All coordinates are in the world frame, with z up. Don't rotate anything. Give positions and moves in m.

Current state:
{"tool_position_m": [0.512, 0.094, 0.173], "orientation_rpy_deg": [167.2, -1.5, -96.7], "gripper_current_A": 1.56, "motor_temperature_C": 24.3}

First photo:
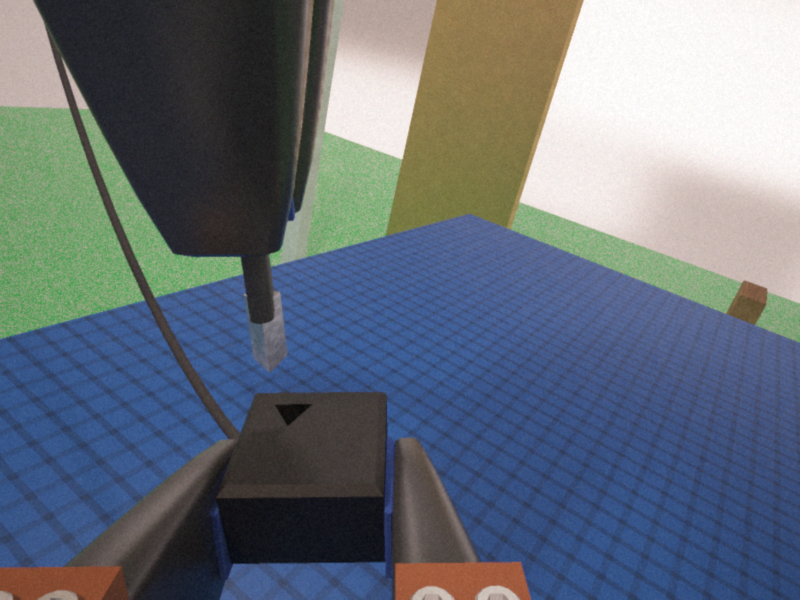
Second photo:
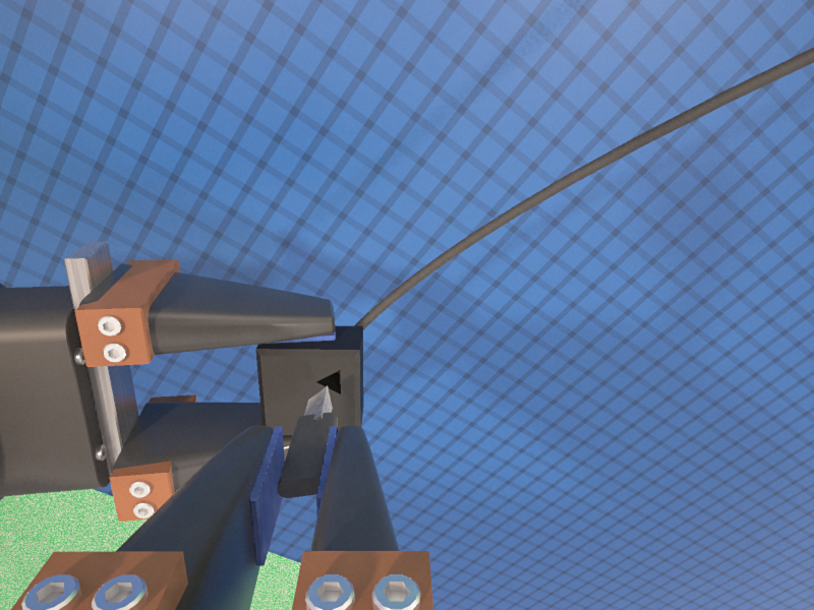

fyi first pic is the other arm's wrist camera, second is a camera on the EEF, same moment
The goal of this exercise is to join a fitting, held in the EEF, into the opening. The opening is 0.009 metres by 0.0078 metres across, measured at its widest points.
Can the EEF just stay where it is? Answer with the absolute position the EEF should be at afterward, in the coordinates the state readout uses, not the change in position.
[0.512, 0.094, 0.173]
